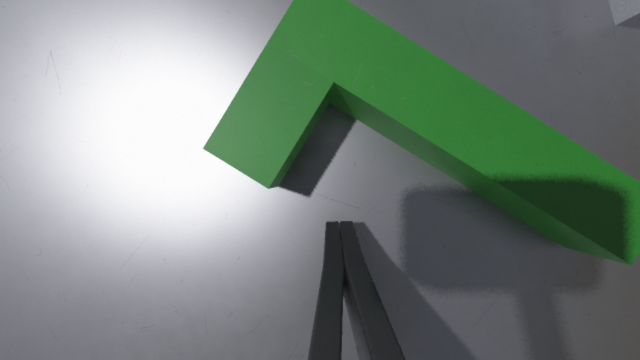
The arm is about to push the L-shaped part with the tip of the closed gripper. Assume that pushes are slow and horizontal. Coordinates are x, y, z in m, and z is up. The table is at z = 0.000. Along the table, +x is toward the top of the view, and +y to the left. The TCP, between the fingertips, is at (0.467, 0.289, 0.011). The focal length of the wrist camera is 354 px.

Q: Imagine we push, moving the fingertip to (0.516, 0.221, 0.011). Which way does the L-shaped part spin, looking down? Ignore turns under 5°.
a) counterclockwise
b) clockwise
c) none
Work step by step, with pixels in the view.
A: The push goes from (339, 238) to (503, 118).
In the view, it goes mostly right.
The center of mass is at (412, 127). Projected to the push's height, it's at (408, 129).
The push's line passes below the center of mass.
Pushing right, below the center of mass, turns it counterclockwise.
Answer: a
